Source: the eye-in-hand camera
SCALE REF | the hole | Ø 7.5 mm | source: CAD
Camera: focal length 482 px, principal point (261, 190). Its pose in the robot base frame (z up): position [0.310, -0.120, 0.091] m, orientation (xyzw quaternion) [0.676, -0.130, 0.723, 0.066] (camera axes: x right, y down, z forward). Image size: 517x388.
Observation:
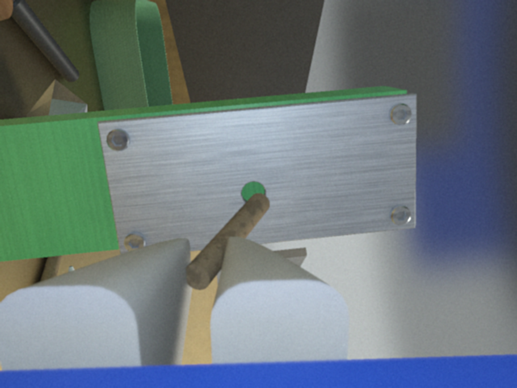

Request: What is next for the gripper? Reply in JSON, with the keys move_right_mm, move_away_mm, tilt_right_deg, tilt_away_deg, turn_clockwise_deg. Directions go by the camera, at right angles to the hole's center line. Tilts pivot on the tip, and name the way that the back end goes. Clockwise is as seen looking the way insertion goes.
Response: {"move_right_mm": -1.1, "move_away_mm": 0.3, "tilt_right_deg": 24, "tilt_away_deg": -1, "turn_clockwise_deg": 0}
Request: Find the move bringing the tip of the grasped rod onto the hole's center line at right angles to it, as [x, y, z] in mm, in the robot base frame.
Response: [0.0, -0.4, -1.1]
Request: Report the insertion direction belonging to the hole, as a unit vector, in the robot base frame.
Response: [1.00, 0.00, 0.00]
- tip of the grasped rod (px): (259, 202)
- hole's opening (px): (253, 193)
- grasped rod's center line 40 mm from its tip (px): (199, 273)
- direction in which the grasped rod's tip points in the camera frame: [0.32, -0.36, 0.88]
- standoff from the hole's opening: 11.7 mm
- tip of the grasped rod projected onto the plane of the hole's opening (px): (257, 191)
